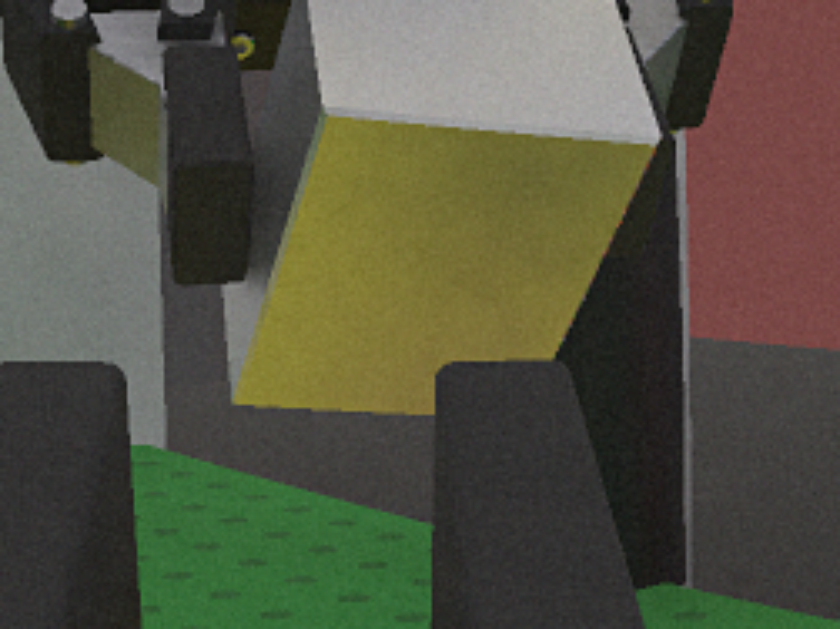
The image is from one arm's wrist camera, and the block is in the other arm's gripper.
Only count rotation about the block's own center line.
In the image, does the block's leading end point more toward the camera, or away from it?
toward
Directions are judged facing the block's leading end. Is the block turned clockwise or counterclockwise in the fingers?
clockwise
